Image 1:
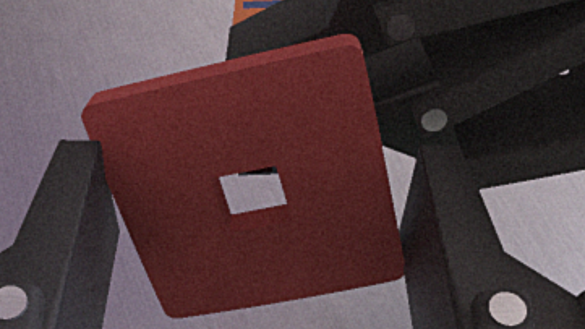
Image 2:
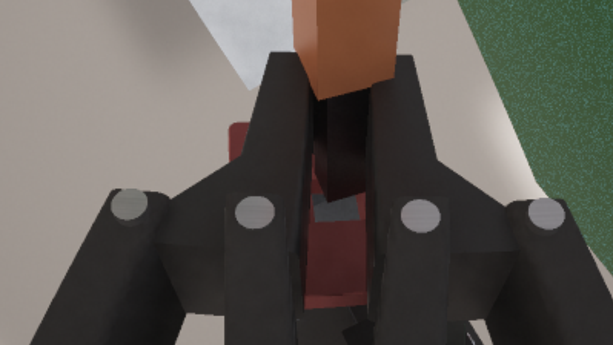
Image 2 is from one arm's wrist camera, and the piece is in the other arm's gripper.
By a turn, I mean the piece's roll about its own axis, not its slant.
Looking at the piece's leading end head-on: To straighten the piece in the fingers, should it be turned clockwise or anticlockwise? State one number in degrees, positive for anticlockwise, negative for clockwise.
15

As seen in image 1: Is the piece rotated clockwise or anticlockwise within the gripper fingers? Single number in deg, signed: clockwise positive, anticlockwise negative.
-15

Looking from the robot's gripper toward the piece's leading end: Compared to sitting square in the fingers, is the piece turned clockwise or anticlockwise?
anticlockwise

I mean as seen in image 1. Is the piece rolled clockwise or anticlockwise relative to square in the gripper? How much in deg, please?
anticlockwise, 15 deg
